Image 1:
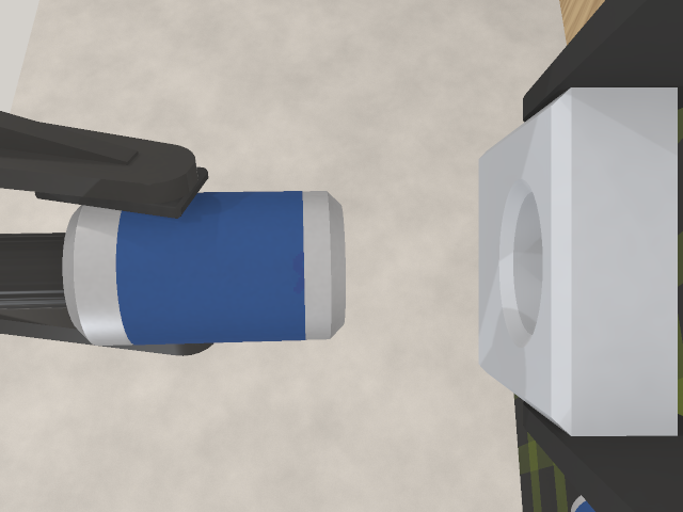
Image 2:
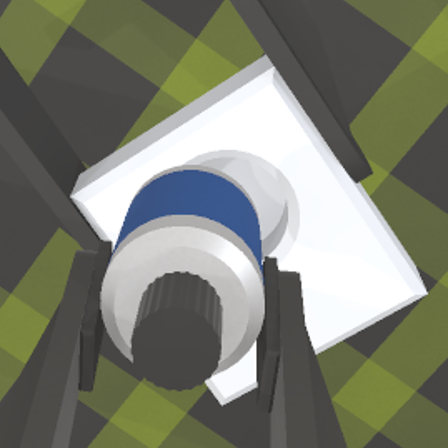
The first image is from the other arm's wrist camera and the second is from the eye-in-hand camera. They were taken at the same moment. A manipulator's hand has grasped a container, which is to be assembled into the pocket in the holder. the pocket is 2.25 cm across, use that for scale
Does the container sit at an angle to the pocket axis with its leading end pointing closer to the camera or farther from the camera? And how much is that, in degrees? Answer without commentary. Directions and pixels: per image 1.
Farther, 3°
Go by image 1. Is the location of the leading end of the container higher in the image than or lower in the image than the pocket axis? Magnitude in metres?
Lower, 0.0002 m
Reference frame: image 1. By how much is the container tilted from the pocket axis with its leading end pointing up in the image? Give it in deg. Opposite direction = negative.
1
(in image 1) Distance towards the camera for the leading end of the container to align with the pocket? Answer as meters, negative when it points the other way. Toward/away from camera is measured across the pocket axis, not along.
-0.0104
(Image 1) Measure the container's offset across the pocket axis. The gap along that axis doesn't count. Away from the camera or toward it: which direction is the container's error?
Toward the camera.
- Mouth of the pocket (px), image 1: (518, 263)
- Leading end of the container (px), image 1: (342, 264)
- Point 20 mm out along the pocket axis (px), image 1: (391, 263)
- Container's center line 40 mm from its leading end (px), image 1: (53, 270)
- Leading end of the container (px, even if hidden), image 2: (192, 225)
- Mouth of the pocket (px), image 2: (227, 218)
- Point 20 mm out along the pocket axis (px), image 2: (227, 258)
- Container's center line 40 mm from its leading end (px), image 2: (179, 322)
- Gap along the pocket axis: 0.0278 m
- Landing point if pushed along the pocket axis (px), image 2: (197, 172)
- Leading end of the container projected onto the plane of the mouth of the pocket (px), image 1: (537, 264)
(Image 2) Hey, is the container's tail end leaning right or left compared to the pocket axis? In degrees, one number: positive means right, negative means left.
-1
